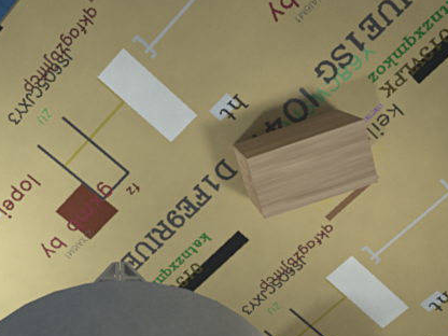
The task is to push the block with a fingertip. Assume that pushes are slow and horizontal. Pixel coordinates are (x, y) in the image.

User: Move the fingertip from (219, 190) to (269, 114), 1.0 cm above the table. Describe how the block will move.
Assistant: It slides, and turns clockwise by about 40° (seen from above).

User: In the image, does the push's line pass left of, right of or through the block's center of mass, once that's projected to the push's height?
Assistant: Left of it

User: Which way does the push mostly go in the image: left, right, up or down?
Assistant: up
